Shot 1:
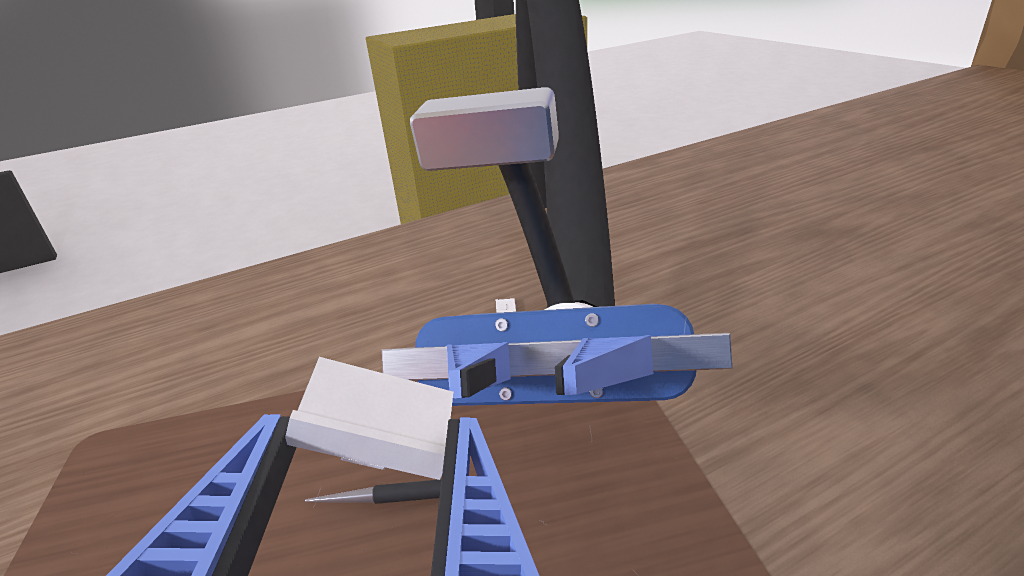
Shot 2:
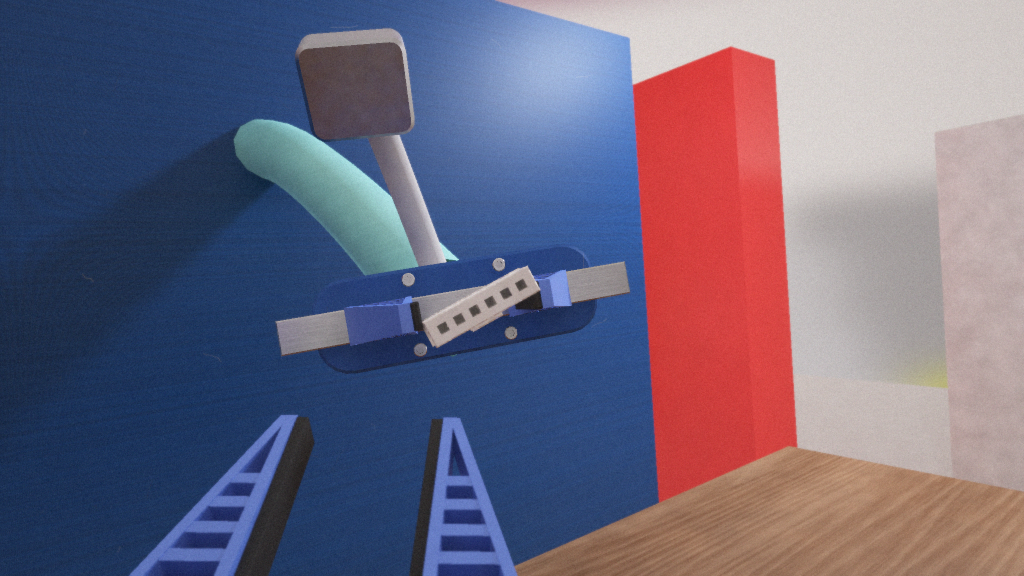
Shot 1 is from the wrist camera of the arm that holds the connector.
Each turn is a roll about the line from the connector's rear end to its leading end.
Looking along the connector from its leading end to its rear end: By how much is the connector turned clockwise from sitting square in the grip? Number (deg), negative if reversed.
-19
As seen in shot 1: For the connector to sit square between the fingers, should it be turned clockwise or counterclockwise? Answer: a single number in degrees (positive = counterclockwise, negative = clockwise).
19
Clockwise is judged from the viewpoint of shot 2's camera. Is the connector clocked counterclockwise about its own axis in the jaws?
Yes
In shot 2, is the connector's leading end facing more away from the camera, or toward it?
Toward
